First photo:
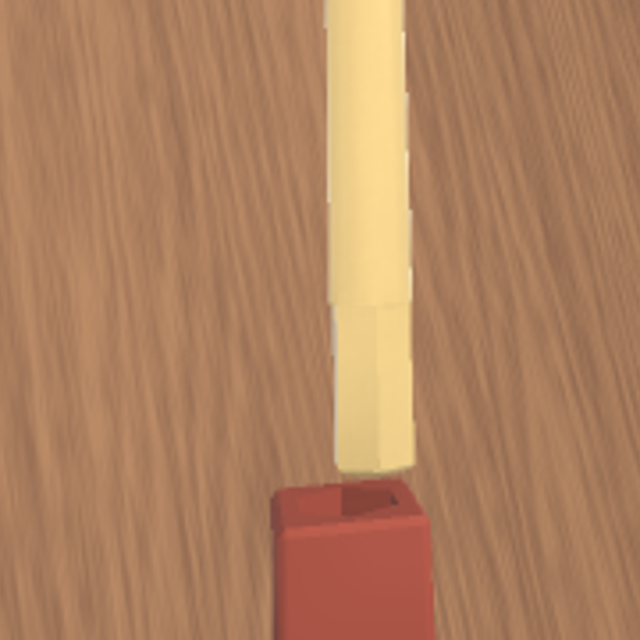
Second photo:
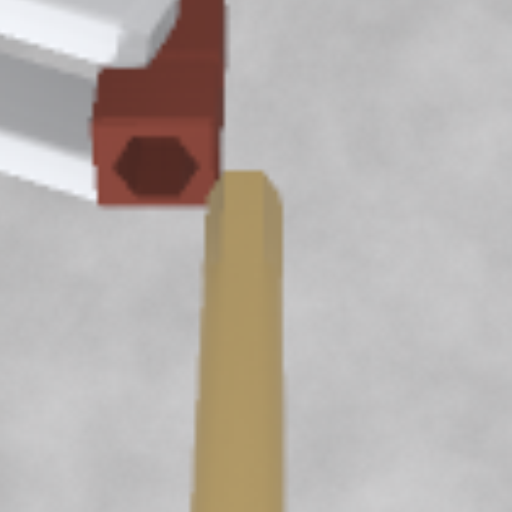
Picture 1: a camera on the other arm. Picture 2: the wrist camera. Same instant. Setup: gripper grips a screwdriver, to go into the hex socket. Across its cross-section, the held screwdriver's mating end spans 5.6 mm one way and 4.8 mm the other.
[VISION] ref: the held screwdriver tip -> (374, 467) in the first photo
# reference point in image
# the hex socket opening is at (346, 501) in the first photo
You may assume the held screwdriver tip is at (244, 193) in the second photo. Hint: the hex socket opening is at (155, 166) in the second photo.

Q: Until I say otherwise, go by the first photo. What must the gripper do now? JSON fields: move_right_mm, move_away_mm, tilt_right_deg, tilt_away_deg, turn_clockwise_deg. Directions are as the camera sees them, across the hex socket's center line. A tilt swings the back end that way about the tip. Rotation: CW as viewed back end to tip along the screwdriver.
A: {"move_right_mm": -1.7, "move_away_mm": -6.7, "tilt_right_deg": -1, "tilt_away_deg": 0, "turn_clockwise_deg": 0}
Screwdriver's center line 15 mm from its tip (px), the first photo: (369, 223)
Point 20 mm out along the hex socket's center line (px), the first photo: (338, 146)
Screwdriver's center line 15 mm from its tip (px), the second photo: (241, 337)
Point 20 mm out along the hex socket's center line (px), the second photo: (135, 364)
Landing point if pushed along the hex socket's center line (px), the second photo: (244, 191)
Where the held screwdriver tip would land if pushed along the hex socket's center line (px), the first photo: (374, 470)
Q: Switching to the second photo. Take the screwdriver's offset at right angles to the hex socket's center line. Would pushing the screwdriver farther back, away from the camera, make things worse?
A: Yes
